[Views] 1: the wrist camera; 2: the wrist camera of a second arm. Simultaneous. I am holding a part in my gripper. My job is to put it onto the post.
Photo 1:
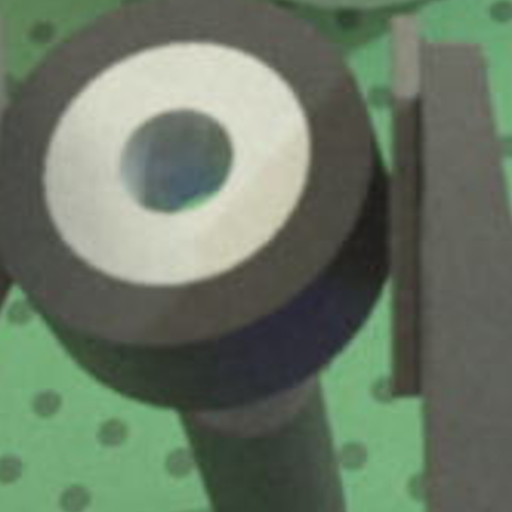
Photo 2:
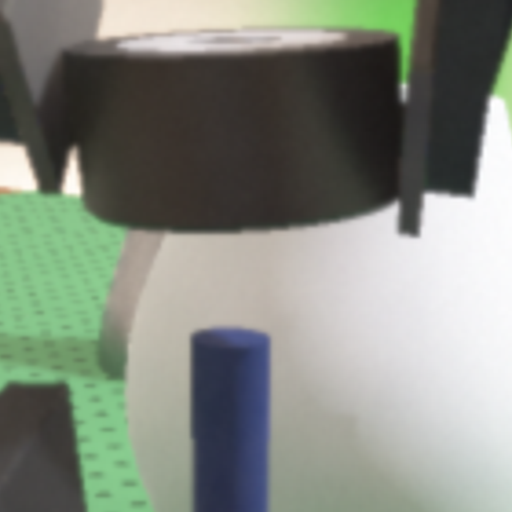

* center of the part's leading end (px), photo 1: (216, 240)
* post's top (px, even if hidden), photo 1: (212, 262)
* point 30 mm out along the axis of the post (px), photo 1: (163, 90)
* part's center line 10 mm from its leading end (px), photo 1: (189, 187)
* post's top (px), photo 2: (230, 337)
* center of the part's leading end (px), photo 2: (247, 202)
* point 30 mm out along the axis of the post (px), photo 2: (230, 25)
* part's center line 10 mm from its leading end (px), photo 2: (238, 92)
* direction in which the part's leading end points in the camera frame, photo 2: [0.03, 0.91, 0.41]
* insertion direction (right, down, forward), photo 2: [-0.06, 0.92, 0.38]
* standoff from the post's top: 14 mm
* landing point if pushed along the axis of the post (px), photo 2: (247, 351)
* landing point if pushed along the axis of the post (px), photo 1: (237, 315)

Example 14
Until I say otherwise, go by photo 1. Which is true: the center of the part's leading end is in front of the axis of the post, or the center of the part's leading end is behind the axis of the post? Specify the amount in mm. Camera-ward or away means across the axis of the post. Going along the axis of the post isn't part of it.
6 mm in front

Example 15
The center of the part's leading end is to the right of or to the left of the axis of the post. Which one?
right

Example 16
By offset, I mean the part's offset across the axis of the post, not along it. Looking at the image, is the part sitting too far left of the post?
No

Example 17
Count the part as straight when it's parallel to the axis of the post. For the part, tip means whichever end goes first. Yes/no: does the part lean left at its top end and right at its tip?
yes

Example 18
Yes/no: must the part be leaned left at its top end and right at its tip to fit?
no
